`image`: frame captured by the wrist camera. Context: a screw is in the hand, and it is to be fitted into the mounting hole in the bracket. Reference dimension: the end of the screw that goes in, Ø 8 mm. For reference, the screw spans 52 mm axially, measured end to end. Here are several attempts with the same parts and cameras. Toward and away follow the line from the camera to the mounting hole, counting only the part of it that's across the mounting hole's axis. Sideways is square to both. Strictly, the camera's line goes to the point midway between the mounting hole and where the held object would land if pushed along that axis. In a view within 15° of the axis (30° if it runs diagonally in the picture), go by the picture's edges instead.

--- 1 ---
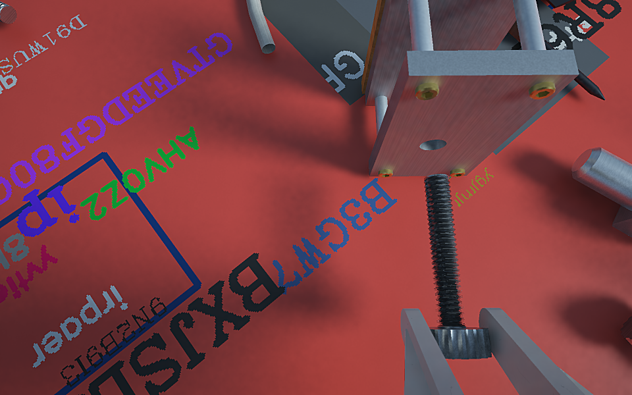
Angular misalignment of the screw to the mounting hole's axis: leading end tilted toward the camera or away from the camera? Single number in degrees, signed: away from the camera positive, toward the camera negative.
0

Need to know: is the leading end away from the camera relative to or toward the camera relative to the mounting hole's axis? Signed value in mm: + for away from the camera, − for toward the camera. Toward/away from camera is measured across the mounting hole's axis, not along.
0.0

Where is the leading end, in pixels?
[436, 177]

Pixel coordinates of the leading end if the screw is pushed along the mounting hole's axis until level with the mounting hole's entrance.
[433, 145]

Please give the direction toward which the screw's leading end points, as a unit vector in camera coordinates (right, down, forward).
[-0.01, -0.96, 0.28]

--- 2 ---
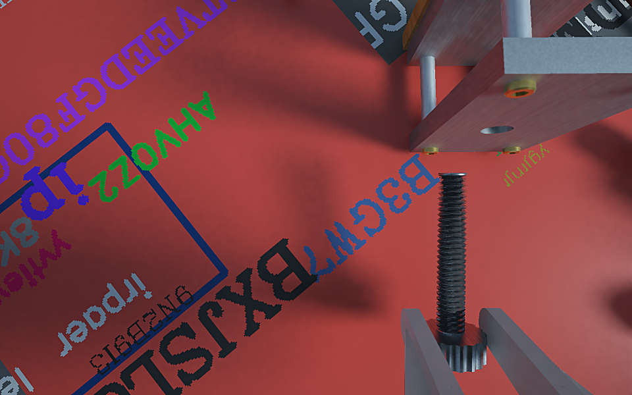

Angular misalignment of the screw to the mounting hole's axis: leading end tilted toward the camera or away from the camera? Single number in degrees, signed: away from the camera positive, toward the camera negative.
-8

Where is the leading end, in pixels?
[452, 172]

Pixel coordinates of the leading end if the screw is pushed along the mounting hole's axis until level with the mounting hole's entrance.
[450, 131]

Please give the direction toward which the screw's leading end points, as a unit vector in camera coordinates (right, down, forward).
[-0.01, -1.00, -0.07]

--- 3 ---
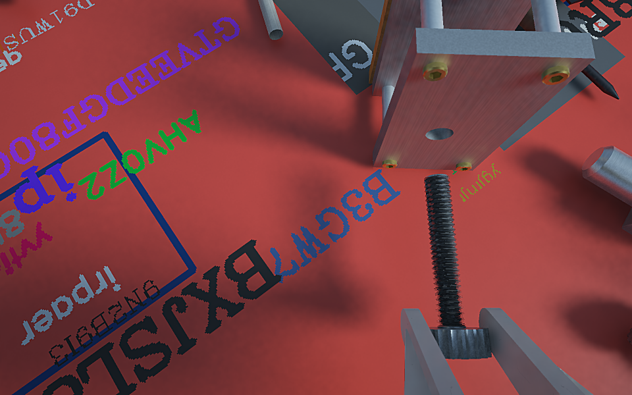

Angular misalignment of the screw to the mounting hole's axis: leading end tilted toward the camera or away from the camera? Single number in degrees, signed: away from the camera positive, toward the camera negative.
-1

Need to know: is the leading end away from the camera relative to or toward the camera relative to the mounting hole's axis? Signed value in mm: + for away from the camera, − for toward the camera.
4.1

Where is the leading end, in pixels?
[436, 177]

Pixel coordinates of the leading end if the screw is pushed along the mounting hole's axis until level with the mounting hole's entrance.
[434, 140]

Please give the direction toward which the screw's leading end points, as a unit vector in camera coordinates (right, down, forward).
[-0.01, -0.96, 0.28]

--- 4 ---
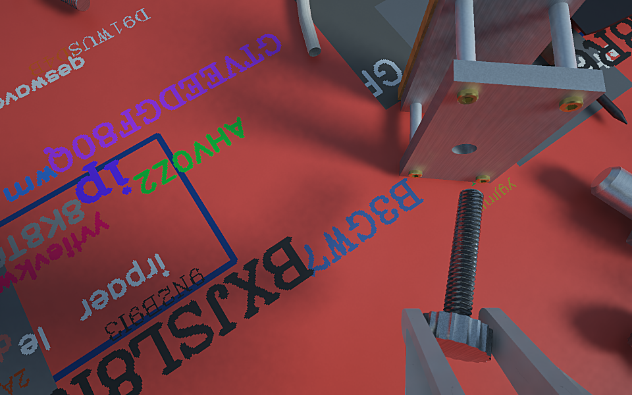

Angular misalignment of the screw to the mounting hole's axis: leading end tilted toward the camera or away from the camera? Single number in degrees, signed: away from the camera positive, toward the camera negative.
17

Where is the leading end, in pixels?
[471, 194]

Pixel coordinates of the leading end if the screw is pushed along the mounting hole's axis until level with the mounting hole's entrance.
[469, 149]

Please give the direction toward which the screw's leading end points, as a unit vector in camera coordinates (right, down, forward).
[0.30, -0.82, 0.50]

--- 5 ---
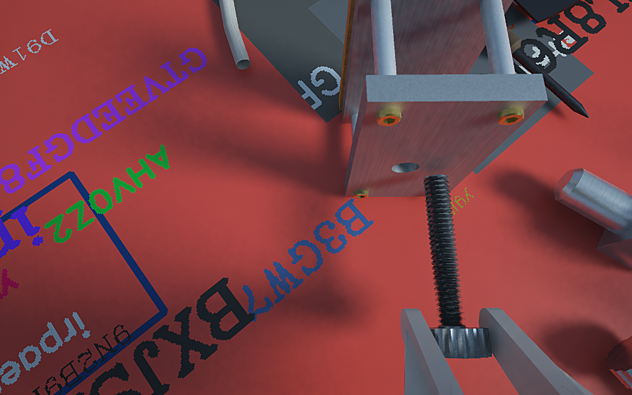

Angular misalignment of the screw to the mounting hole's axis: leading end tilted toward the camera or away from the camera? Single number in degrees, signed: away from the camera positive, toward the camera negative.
0

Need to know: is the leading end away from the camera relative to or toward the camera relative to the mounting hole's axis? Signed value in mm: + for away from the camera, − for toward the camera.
6.3

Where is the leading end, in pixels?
[435, 178]

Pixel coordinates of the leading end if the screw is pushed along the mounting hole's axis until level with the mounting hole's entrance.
[435, 171]

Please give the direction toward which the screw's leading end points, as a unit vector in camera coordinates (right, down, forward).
[-0.01, -0.95, 0.30]

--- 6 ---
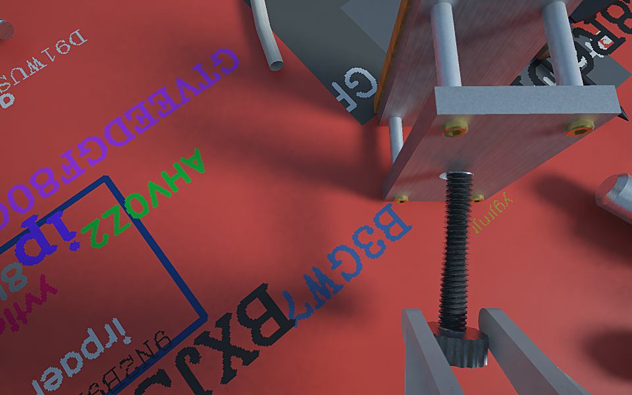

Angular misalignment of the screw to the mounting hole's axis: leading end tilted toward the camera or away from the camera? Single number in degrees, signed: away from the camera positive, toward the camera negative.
-9

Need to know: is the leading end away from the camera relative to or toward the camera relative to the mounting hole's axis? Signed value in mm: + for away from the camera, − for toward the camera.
-4.5

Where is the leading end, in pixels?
[459, 173]

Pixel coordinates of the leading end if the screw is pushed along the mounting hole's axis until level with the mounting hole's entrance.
[459, 169]

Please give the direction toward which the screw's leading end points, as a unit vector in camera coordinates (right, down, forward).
[0.08, -0.99, 0.08]

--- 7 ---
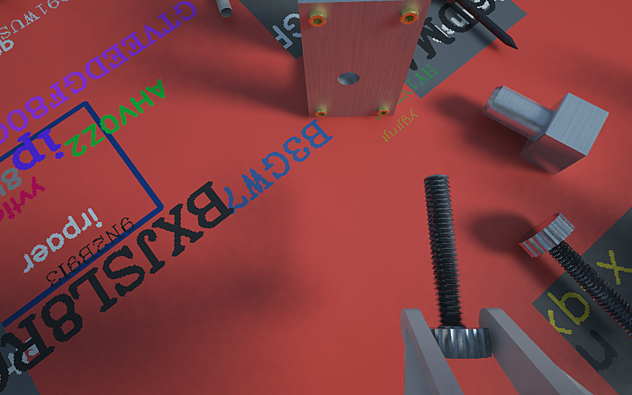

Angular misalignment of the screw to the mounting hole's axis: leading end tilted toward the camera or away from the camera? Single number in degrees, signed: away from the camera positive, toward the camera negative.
0

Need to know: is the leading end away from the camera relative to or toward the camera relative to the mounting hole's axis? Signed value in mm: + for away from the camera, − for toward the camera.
-8.8

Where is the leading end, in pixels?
[435, 178]

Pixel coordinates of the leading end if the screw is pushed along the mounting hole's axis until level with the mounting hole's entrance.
[423, 54]

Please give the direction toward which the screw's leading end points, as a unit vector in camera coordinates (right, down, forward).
[-0.01, -0.96, 0.29]

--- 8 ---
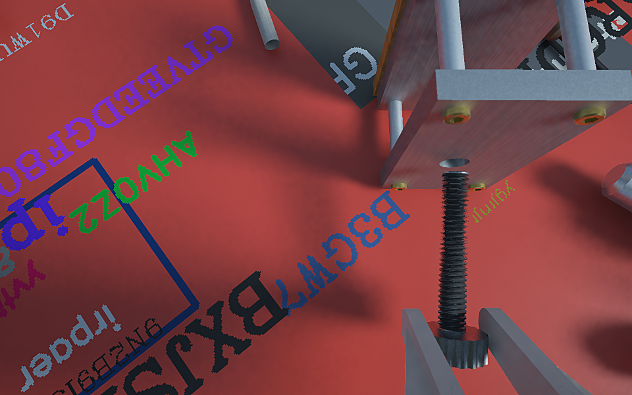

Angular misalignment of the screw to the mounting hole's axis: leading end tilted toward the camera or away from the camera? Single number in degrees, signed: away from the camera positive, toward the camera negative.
-9

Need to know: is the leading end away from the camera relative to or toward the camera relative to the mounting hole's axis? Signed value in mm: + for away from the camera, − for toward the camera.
-0.1

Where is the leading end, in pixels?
[455, 172]

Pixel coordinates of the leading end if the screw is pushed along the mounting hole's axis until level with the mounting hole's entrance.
[454, 162]

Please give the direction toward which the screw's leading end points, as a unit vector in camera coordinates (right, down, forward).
[0.04, -1.00, 0.05]
